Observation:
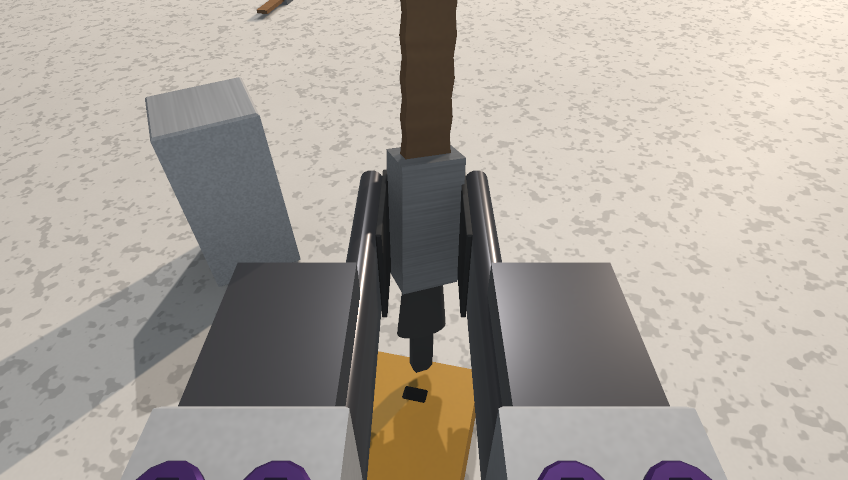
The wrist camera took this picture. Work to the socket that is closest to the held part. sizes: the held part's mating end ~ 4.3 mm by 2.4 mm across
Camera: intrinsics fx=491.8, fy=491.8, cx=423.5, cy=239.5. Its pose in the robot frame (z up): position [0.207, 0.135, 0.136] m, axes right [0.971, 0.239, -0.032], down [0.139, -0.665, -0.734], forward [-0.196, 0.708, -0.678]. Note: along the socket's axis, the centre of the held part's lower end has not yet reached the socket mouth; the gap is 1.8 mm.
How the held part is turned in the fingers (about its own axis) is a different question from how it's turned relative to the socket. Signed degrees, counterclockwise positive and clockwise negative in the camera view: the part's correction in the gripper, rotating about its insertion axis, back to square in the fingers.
-22°
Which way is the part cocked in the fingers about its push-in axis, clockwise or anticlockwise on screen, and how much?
anticlockwise, 22°
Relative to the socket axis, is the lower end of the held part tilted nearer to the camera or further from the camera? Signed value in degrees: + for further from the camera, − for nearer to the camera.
-10
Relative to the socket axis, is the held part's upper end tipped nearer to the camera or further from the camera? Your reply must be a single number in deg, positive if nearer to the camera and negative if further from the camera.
-10
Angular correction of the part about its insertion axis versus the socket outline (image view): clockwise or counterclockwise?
clockwise
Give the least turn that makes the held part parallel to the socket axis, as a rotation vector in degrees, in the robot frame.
[11, 0, 0]
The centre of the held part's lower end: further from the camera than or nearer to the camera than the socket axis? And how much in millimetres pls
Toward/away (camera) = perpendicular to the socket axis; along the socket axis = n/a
further, 4.7 mm
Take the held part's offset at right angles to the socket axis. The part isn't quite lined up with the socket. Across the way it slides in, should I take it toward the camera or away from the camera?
toward
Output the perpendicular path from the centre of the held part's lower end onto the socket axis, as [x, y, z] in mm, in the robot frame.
[0.0, -5.0, 0.0]
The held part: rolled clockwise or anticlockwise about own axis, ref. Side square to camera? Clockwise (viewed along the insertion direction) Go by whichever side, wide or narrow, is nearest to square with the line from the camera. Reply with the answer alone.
anticlockwise
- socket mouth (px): [415, 394]
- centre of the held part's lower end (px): [420, 368]
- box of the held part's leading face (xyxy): [413, 364, 428, 372]
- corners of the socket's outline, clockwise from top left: [405, 385], [428, 390], [424, 403], [401, 398]
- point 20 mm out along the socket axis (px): [409, 335]
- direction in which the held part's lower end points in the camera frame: [-0.02, 0.85, 0.53]
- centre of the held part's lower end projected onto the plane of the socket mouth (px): [421, 373]
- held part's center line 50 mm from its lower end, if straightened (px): [407, 169]
